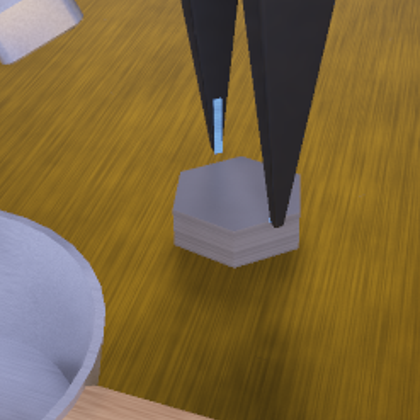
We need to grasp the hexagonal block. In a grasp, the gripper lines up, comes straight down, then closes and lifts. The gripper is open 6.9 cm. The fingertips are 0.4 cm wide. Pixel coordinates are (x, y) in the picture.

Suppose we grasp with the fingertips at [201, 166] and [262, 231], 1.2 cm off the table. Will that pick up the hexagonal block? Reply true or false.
false
